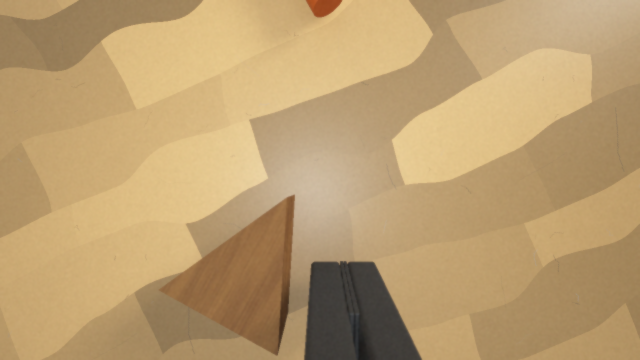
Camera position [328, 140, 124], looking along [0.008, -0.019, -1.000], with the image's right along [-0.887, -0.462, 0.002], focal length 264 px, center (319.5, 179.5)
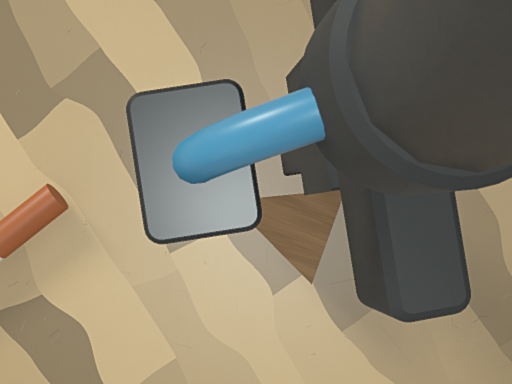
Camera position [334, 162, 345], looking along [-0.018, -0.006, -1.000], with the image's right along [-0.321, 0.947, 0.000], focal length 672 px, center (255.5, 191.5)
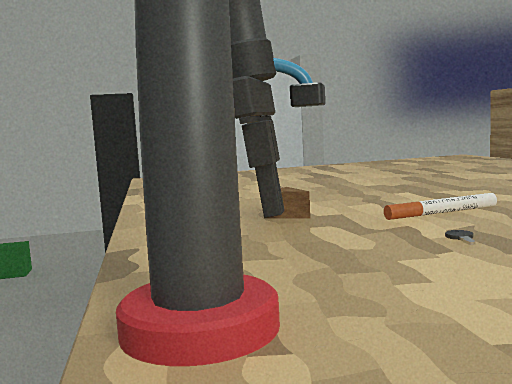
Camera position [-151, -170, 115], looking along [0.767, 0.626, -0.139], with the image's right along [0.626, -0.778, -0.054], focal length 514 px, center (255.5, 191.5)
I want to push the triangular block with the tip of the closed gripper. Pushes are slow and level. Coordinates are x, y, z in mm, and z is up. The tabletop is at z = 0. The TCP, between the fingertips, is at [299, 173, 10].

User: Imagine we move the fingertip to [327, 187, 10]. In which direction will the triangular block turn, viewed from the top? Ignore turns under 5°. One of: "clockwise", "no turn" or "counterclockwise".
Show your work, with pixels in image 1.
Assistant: The push goes from [342, 283] to [269, 283].
In image 1, it goes mostly left.
The center of mass is at [252, 266]. Projected to the push's height, it's at [255, 262].
The push's line passes below the center of mass.
Pushing left, below the center of mass, turns it clockwise.
Answer: clockwise
